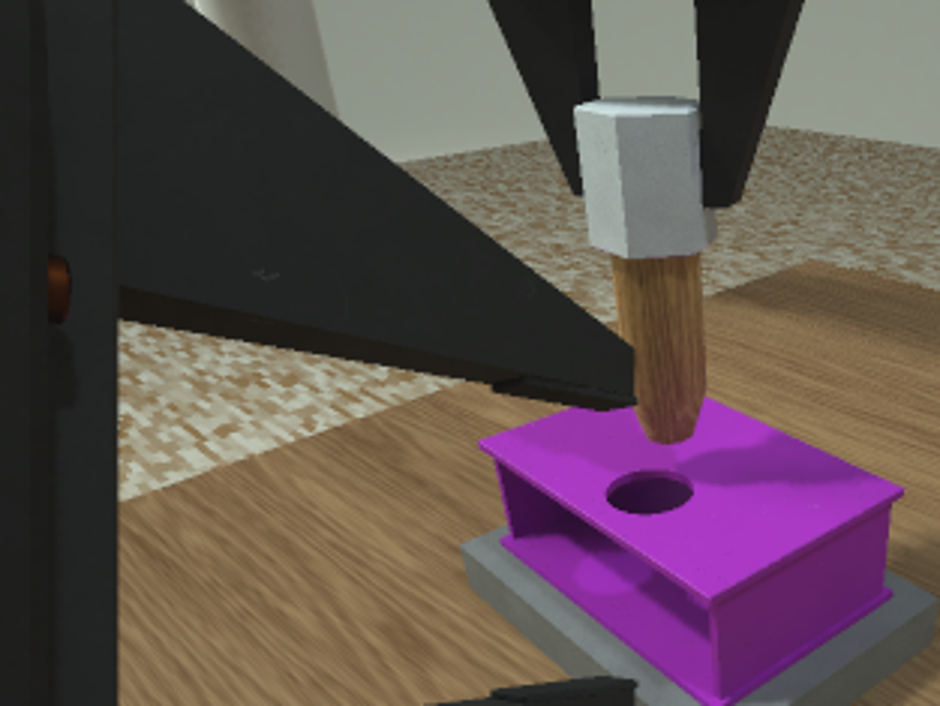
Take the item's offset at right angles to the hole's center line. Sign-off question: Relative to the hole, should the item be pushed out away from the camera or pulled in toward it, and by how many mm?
In toward the camera, 11.4 mm
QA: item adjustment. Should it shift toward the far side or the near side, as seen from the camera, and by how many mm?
Near side, 11.4 mm
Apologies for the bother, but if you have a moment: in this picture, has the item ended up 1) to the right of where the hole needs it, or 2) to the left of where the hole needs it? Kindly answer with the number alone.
1
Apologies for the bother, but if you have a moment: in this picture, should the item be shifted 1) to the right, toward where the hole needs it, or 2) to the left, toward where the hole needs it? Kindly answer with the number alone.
2
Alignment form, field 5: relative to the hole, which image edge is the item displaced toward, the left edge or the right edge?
Right edge
